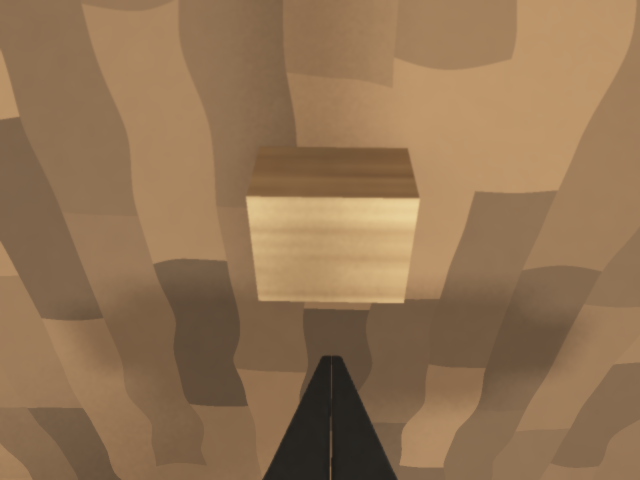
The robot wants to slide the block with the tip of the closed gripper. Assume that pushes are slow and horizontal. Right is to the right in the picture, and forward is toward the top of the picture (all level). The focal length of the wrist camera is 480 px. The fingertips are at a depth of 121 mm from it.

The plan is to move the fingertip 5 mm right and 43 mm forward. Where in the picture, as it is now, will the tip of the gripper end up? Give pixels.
(358, 228)

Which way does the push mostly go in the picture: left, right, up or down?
up

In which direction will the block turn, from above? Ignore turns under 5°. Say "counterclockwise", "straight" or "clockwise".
counterclockwise
